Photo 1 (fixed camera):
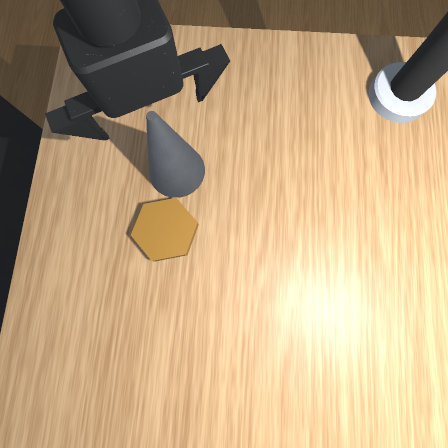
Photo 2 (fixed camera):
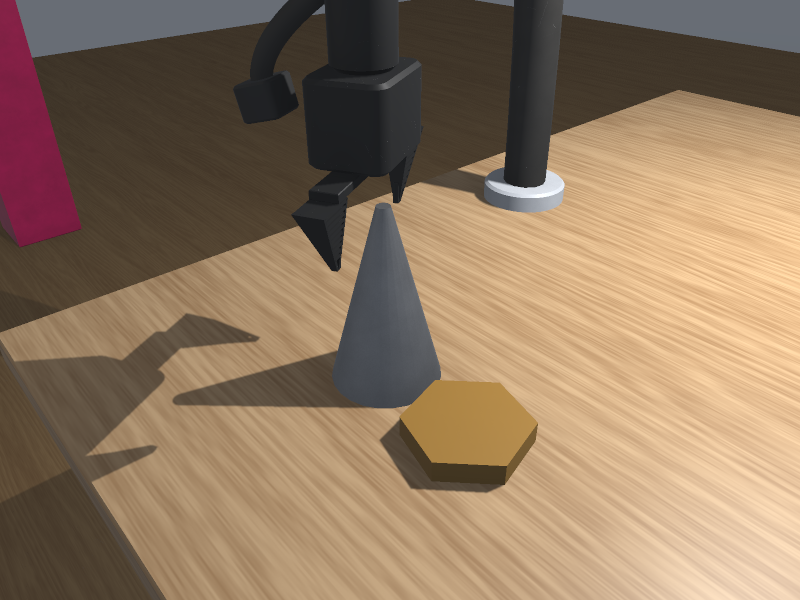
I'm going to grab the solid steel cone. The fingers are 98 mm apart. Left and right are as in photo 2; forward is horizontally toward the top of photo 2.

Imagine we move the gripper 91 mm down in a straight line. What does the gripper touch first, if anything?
The solid steel cone
